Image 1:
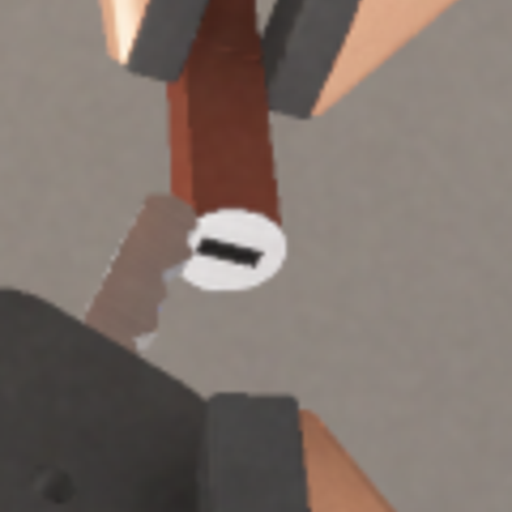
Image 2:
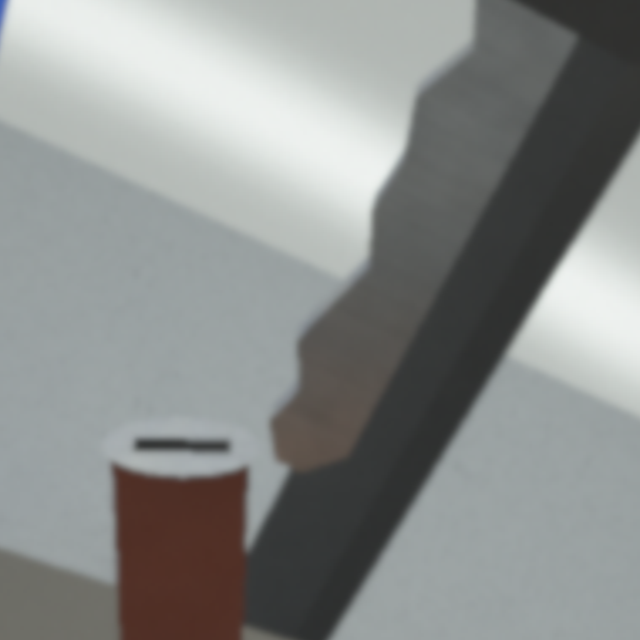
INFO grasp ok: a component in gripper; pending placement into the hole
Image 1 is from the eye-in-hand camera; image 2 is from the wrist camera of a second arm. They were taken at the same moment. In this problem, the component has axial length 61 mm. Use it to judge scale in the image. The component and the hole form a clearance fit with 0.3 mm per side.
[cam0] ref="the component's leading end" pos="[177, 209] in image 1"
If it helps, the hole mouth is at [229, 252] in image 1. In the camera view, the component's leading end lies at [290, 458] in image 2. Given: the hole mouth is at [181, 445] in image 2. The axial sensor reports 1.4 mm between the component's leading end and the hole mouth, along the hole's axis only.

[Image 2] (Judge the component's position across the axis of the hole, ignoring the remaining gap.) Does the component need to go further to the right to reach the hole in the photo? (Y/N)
N

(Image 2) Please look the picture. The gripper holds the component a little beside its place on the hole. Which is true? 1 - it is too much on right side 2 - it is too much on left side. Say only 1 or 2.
1

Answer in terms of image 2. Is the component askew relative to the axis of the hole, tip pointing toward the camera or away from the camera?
Away

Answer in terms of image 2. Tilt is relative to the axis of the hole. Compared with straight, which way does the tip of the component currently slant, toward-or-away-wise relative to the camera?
Away from the camera

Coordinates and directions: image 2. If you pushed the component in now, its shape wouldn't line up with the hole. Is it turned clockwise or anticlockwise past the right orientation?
It's turned clockwise past it.

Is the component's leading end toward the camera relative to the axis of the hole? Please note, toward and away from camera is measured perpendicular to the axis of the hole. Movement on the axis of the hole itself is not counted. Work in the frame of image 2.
Yes
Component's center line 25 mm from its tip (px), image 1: [128, 314]
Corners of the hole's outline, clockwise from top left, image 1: [202, 235], [265, 251], [255, 268], [192, 253]
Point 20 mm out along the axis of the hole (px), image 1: [239, 382]
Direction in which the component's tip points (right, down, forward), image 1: [0.22, -0.56, 0.80]
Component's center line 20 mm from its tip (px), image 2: [408, 220]
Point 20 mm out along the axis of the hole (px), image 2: [181, 184]
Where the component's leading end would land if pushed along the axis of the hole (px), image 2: [288, 474]
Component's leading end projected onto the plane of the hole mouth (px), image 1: [177, 200]
